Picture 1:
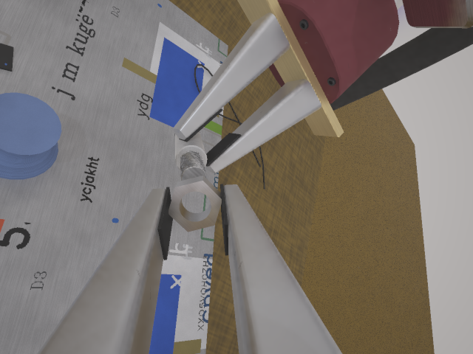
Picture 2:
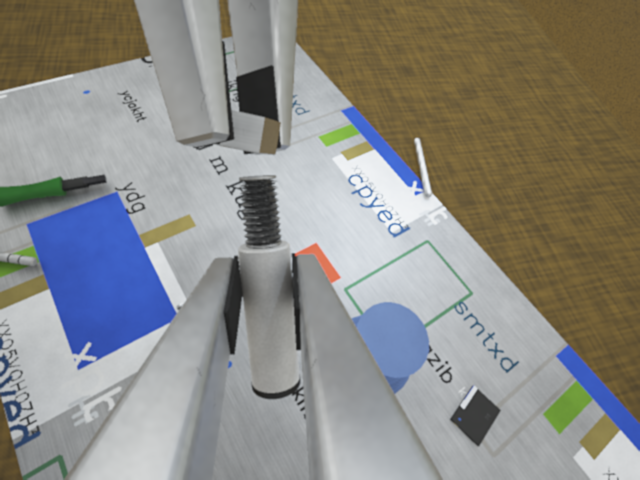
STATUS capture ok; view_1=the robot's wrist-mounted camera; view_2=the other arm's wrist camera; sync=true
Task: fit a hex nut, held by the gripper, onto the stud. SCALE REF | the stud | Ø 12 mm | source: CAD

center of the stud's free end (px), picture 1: (194, 178)
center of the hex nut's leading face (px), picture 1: (196, 199)
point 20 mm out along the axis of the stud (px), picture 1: (197, 200)
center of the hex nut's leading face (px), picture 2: (239, 148)
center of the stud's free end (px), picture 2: (257, 176)
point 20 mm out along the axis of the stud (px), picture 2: (251, 107)
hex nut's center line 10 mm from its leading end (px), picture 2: (244, 115)
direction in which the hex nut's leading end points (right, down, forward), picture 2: [-0.20, 0.95, 0.24]
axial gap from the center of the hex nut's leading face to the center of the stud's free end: 8.6 mm
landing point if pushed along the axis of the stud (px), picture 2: (242, 176)
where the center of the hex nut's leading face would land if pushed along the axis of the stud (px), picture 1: (195, 190)
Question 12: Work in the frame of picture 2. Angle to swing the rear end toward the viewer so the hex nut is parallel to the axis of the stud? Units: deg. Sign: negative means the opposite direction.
-4.7
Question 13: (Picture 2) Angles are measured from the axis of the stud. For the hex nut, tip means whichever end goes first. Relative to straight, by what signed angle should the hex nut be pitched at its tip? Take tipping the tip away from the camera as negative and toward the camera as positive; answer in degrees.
+4.7°
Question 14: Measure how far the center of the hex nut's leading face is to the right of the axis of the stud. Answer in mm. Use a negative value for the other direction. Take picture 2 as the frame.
-4.6
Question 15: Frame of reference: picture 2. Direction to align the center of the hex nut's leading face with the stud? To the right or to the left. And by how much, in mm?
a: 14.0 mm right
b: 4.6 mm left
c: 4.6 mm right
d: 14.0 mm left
c
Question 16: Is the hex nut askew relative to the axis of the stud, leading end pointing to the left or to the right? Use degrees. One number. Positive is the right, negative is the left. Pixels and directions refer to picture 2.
-14.2
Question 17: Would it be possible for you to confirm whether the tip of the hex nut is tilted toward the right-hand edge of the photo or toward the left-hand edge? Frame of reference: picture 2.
It is tilted toward the left-hand edge.
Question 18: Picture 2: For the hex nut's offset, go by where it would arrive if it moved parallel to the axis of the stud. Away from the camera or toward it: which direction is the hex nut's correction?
Toward the camera.
